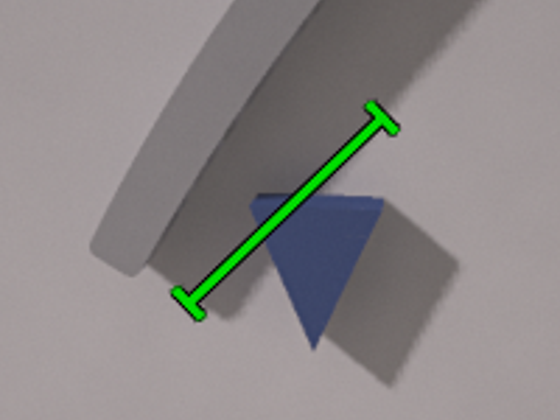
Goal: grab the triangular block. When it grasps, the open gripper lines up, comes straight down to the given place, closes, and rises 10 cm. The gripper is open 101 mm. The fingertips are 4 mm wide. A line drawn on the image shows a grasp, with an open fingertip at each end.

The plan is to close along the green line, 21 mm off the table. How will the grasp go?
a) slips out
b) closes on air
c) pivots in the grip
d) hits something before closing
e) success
b
